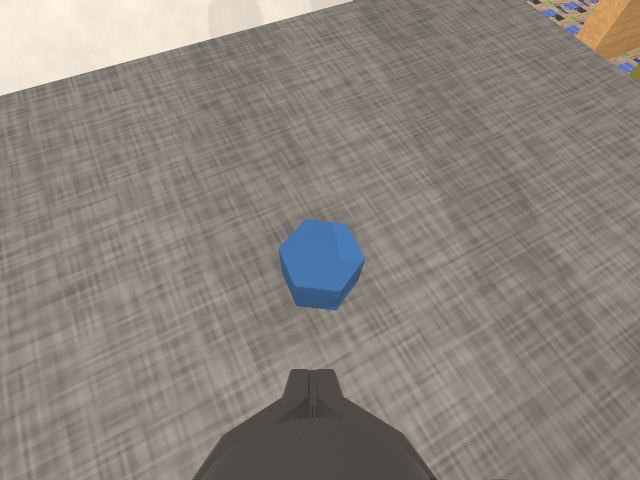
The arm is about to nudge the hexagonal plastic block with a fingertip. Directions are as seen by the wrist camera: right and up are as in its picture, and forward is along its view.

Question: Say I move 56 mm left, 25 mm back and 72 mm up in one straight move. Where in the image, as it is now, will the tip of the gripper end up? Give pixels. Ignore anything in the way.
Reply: (164, 220)

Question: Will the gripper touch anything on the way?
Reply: No.

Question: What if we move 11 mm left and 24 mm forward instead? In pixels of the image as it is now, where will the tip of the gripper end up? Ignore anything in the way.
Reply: (291, 365)

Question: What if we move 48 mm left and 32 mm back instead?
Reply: (178, 420)

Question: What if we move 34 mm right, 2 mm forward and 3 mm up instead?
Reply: (388, 376)

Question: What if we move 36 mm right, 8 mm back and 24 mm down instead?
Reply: (397, 449)

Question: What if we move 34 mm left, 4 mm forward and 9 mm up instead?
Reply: (239, 362)
